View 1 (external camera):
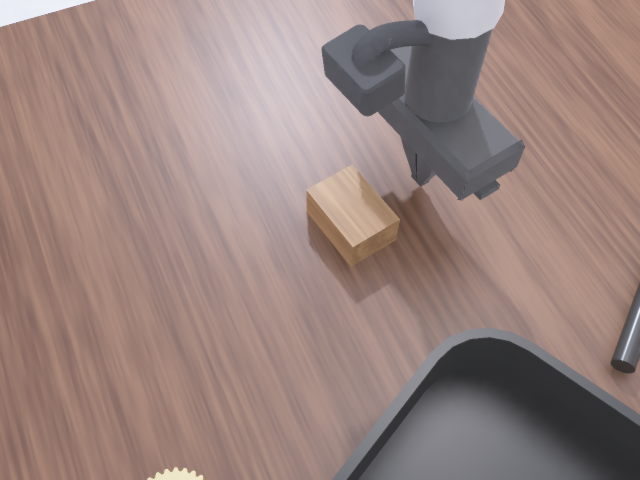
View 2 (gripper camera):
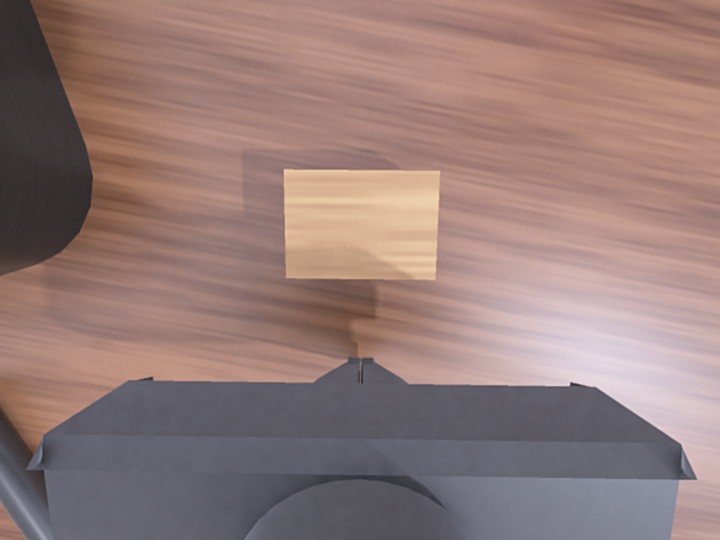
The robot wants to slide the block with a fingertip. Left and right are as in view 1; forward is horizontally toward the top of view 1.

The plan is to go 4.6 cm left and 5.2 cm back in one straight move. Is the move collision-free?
No.
